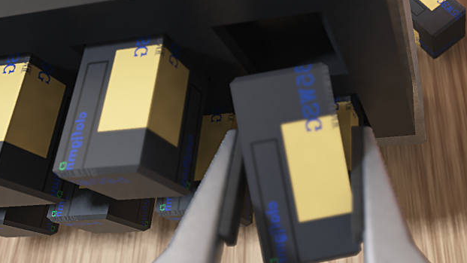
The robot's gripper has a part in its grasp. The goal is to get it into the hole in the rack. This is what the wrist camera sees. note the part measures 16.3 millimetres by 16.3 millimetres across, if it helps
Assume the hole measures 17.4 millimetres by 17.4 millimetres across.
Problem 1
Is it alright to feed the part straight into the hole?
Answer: Not yet. Swing the part's tail end 14° to the left and 20° nearer to the camera, pivoting on its tip. Twist it 12° anticlockwise, as seen from its tail end. Then push it straight in.
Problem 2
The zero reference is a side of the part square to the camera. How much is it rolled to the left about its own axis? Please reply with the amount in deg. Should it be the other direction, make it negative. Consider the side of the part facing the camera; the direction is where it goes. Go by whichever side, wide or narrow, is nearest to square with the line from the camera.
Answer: 5
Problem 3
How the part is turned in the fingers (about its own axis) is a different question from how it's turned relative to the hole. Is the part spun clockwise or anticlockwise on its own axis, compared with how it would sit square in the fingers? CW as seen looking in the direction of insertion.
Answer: Clockwise
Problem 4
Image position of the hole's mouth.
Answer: [285, 51]
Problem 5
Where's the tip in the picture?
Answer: [283, 76]
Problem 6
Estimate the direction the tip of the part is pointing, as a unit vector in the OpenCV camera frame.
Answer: [-0.18, -0.98, 0.00]
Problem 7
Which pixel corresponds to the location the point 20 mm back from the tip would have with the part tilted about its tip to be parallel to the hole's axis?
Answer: [276, 181]
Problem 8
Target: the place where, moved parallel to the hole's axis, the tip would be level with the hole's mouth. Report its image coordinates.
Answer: [285, 51]
